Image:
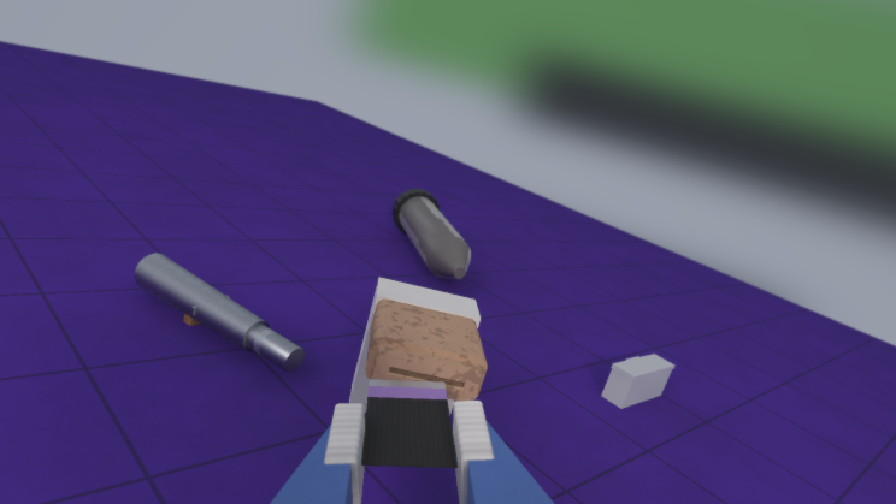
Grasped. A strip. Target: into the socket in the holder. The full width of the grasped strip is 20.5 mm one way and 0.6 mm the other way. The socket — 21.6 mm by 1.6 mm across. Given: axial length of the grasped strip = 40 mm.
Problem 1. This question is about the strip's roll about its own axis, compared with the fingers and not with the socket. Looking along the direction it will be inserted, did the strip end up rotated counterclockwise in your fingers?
No

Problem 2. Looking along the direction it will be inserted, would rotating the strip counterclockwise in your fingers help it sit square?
Yes

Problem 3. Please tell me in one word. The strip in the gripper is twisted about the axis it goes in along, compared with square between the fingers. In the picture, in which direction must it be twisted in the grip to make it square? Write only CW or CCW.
CCW

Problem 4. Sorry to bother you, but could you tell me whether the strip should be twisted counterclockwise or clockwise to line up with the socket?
Clockwise

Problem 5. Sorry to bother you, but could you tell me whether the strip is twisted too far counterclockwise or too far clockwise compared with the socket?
Counterclockwise

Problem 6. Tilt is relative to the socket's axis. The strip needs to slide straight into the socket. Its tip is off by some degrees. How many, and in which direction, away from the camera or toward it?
3 degrees, away from the camera.

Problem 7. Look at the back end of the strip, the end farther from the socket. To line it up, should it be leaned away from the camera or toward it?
Away

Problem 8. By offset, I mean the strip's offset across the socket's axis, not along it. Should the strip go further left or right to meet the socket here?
right

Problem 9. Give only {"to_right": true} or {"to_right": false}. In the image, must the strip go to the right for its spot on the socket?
{"to_right": true}

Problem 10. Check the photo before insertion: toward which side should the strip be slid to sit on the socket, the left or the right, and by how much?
The right, 5.6 mm

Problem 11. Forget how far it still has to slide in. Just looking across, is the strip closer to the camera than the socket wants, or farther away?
closer

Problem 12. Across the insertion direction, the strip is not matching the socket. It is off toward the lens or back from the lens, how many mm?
Toward the lens, 1.9 mm.

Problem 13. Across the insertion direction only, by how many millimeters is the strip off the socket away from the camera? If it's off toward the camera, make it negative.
-1.9 mm
